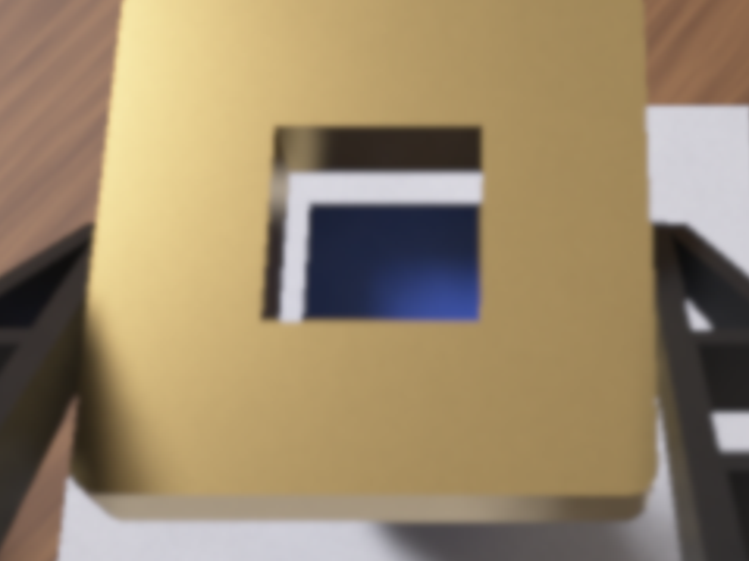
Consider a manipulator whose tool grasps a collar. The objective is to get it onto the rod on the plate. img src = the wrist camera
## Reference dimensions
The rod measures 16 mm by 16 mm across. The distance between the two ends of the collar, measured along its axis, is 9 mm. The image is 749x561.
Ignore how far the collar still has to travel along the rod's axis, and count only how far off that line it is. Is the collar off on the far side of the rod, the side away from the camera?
Yes
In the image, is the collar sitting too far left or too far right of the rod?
Left
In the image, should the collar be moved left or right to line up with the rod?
Right
